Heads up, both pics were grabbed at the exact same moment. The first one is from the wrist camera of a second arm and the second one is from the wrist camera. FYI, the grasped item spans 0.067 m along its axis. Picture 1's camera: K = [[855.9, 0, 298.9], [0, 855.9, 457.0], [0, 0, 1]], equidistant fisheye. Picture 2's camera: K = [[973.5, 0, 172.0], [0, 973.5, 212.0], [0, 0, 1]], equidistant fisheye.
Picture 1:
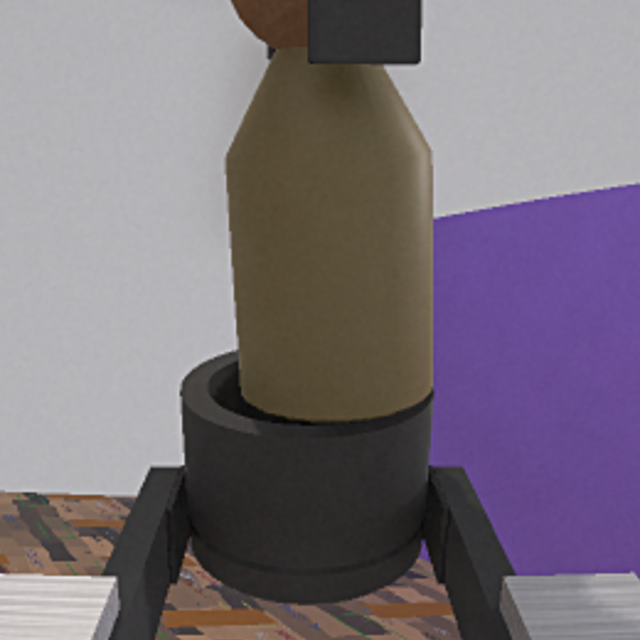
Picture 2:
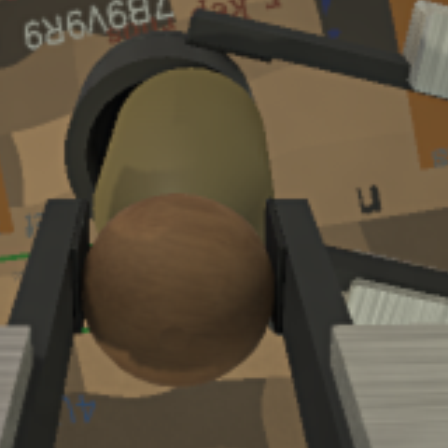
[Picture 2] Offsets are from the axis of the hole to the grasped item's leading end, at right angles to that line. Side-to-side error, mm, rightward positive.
4.3 mm
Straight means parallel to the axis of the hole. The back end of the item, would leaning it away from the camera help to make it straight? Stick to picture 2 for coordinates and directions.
No
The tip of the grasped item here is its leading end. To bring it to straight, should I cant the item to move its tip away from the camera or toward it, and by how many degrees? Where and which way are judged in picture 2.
Tip away from the camera, 2°
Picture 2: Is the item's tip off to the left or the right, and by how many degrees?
The right, 3°
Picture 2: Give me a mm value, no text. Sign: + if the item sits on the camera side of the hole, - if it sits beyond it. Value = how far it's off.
3.1
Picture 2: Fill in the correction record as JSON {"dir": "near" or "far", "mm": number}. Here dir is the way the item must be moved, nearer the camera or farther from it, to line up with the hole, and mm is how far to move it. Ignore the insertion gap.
{"dir": "far", "mm": 3.1}
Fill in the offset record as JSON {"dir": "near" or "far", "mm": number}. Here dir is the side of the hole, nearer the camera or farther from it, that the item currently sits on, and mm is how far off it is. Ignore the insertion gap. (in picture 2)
{"dir": "near", "mm": 3.1}
